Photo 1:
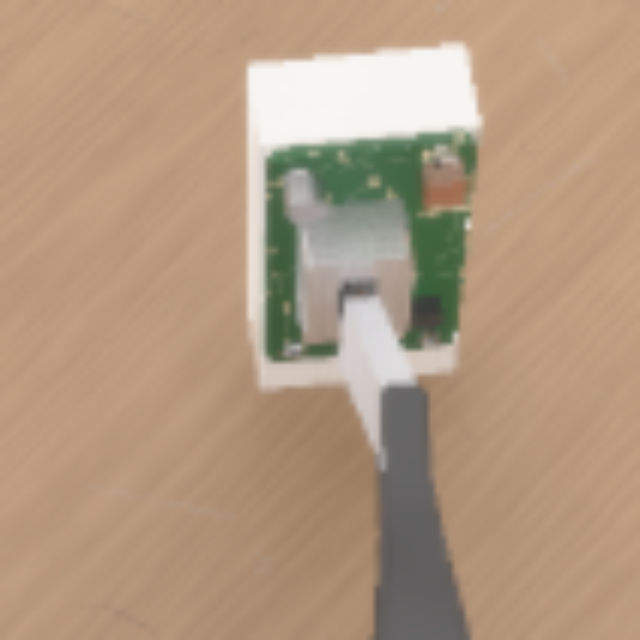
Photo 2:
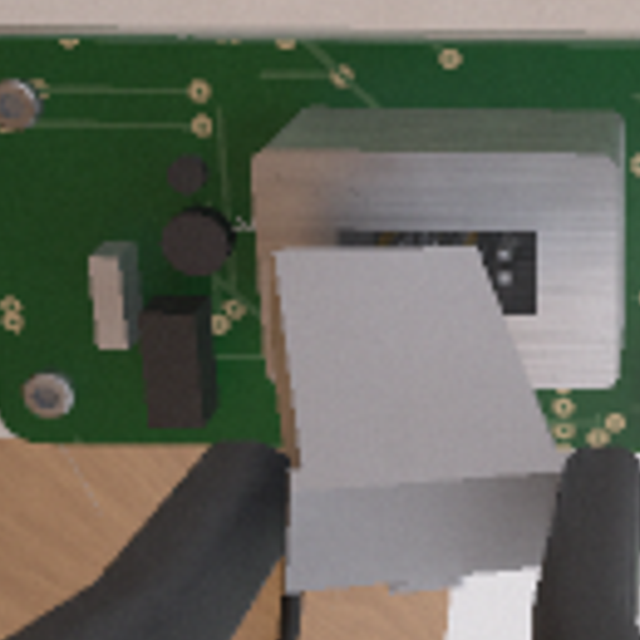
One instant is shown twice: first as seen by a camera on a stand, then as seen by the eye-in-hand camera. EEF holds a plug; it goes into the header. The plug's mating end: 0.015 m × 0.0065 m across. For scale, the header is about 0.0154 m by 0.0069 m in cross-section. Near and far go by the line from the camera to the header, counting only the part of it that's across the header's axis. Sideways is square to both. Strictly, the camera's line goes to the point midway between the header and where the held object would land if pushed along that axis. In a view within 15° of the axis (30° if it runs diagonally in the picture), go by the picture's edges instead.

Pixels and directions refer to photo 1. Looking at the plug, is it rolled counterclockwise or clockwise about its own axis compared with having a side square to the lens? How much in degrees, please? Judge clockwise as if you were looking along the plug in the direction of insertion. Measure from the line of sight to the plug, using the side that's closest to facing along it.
Hard to tell from this view: probably between 35.0 degrees clockwise and 0.0 degrees. I'd look again from closer, or from another side.
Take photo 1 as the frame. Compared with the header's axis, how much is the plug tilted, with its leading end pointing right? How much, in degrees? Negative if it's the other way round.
-9.9
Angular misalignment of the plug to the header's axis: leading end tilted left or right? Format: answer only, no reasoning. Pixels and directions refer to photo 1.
left
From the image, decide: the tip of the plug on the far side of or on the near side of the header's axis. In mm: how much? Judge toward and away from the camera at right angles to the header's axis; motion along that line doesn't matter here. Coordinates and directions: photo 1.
4.2 mm to the far side
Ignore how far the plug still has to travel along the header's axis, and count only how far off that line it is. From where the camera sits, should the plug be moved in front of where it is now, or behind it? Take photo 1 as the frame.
in front
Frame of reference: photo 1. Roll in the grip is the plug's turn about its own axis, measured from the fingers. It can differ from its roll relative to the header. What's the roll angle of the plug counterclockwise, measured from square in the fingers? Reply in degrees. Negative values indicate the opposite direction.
-8.6
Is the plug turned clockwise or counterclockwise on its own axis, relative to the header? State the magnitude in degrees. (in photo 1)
7.2 degrees clockwise
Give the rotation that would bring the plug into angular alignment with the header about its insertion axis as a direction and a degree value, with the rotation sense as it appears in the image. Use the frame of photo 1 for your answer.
anticlockwise 7.2 deg
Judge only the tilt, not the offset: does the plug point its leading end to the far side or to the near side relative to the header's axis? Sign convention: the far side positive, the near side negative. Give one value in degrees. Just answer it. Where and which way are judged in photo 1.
18.3
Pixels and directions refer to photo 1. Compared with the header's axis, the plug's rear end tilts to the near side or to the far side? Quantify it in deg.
18.3 degrees to the near side
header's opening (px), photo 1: [357, 301]
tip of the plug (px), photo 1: [357, 329]
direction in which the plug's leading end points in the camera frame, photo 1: [-0.19, -0.54, 0.82]
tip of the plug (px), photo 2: [373, 284]
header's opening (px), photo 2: [437, 272]
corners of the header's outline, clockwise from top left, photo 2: [337, 229], [535, 232], [537, 314], [342, 312]
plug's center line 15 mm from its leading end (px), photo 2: [401, 395]
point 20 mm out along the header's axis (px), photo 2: [382, 390]
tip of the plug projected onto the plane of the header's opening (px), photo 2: [383, 268]
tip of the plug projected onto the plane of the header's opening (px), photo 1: [355, 313]
